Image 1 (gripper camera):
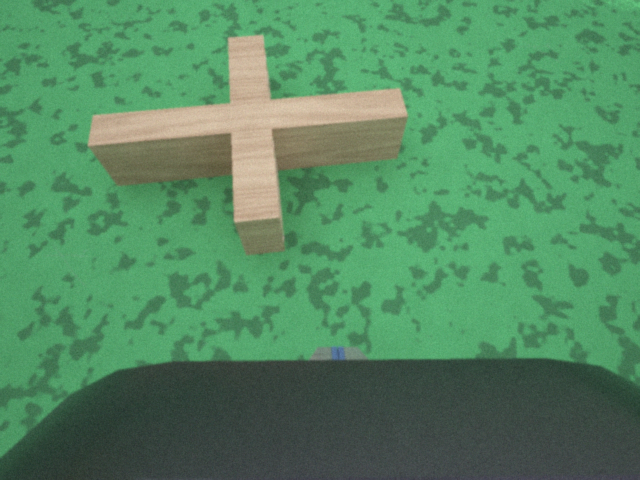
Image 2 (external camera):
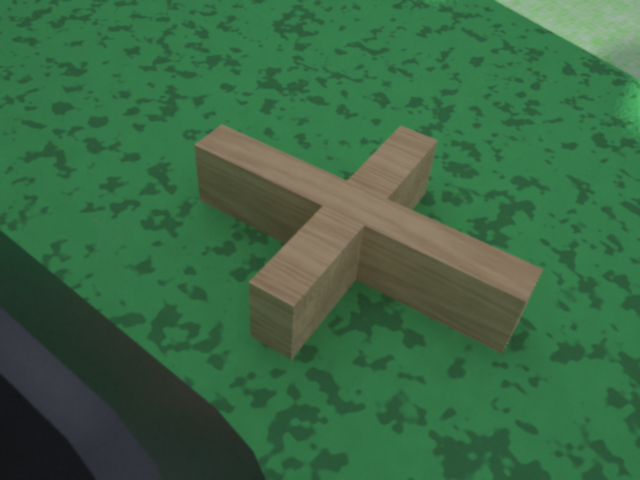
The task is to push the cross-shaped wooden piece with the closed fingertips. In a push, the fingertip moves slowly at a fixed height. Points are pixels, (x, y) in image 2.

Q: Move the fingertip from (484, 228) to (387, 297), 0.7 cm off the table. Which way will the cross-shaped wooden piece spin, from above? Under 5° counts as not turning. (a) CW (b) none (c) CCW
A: a
